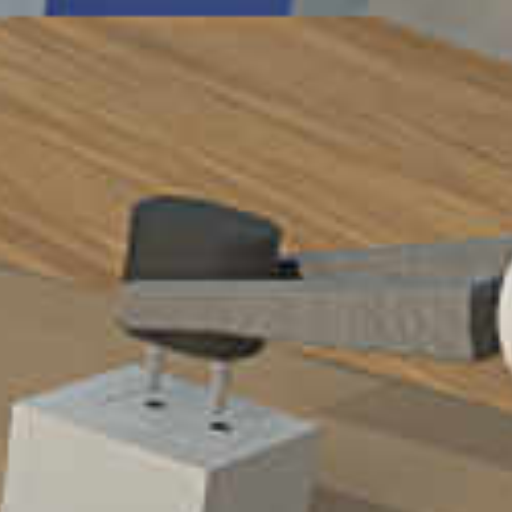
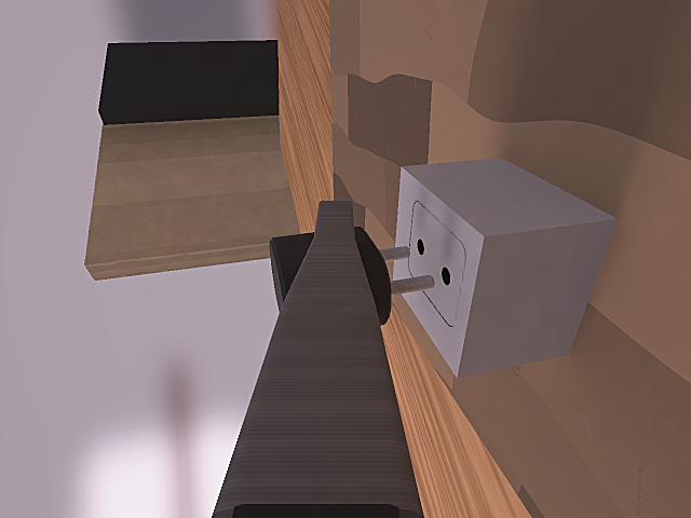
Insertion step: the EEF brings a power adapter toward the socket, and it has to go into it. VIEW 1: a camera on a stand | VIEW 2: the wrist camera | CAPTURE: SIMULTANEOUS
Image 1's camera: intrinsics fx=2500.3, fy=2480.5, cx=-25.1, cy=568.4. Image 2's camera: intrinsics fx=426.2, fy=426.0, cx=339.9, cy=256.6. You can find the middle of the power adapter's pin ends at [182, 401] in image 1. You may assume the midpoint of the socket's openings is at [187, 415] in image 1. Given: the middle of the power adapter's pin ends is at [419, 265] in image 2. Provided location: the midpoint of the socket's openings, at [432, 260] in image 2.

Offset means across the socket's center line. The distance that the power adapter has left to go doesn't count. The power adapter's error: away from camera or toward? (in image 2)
Away from the camera.
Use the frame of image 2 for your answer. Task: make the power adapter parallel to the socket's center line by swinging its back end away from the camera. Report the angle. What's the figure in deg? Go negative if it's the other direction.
0
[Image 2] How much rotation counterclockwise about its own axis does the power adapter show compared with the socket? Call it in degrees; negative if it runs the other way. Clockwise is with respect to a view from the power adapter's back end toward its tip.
0
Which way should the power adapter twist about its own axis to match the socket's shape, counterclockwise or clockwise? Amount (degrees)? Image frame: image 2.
0 deg
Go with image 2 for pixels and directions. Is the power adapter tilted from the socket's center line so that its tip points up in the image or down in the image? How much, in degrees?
up, 1 deg
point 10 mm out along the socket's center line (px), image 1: [193, 377]
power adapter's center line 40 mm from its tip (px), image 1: [203, 241]
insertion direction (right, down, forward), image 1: [-0.10, 0.91, 0.39]
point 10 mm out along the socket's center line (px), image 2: [403, 264]
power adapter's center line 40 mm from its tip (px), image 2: [298, 284]
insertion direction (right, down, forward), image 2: [0.97, -0.13, 0.22]
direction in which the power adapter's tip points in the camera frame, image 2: [0.97, -0.14, 0.21]
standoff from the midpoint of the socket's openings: 4.0 mm
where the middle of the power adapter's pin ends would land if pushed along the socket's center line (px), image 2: [430, 264]
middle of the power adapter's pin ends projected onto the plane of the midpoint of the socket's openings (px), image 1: [179, 416]
